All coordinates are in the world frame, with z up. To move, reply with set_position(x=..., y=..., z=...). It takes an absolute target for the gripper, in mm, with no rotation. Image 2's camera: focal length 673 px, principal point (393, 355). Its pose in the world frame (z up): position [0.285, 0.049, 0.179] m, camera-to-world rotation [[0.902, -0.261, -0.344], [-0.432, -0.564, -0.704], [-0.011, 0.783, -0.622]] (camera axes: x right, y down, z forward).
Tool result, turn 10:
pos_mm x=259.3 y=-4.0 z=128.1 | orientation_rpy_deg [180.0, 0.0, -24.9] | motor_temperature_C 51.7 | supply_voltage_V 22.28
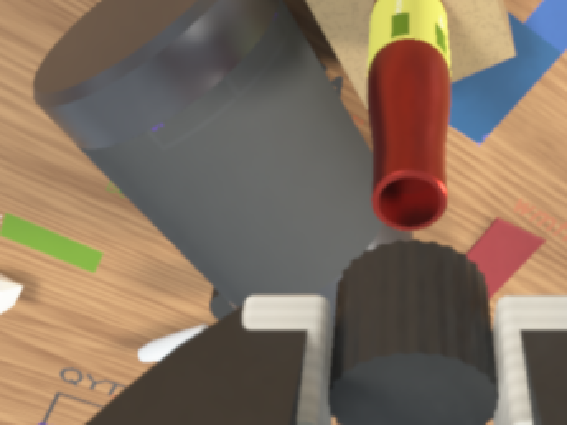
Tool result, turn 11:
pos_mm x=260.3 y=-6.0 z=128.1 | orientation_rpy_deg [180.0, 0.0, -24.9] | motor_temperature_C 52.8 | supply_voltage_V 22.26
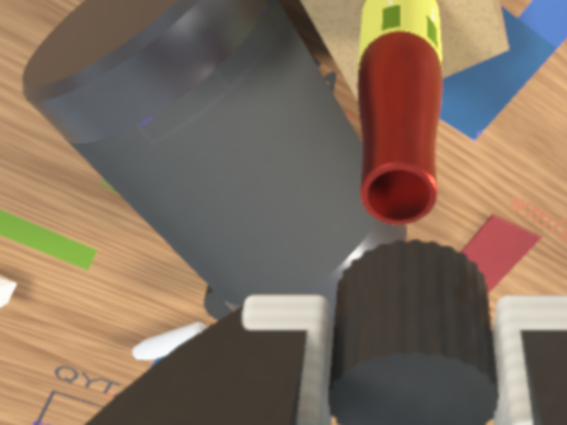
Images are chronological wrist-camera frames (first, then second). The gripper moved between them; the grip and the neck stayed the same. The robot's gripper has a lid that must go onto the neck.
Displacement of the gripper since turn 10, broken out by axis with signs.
x=1.0 y=-2.0 z=0.0
